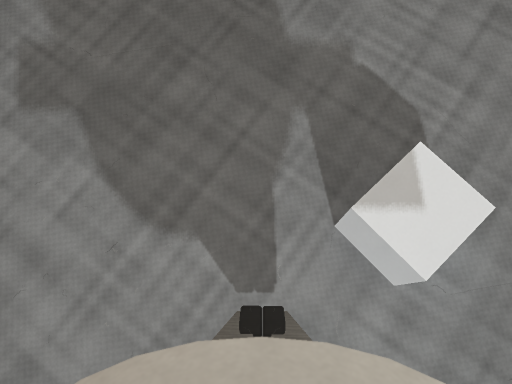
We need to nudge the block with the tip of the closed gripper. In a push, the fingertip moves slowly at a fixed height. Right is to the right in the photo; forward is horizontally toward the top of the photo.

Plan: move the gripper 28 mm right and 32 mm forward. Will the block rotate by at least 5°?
Yes

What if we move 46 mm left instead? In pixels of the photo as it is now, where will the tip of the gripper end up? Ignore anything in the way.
[114, 315]
